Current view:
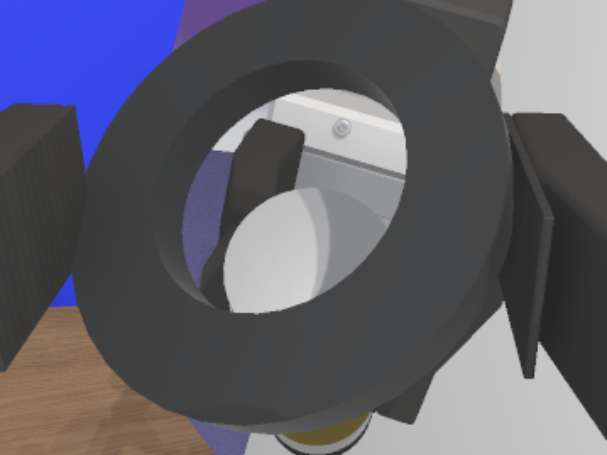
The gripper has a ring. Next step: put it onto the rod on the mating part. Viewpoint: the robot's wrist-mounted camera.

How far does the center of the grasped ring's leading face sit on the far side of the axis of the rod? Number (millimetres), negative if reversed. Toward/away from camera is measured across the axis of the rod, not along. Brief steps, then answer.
Leading end at (297, 199), rod at (311, 265)
Gap along the axis ≈ 17.5 mm
Pushed straight on, it lands at (302, 250)
Its miss has a component of 16.1 px to the far side
Scale that way ≈ 6.29 px/mm
Offset = 16.1 / 6.29 = 2.6 mm
Final answer: +2.6
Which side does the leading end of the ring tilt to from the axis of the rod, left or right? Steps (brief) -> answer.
Leading end at (297, 199)
10 mm back along its center line: (264, 166)
If it were straight, that would be at (294, 163)
The difference has a component of 30.4 px left
At about 8.49 px/mm, that's 30.4 / 8.49 = 3.6 mm
Its back end leans asin(3.6 / 10) = 21° that way, so its leading end points right
Final answer: Right
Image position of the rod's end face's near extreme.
(318, 352)
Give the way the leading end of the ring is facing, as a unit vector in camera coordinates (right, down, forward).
[0.30, 0.47, 0.83]
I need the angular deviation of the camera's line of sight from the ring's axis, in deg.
34 degrees
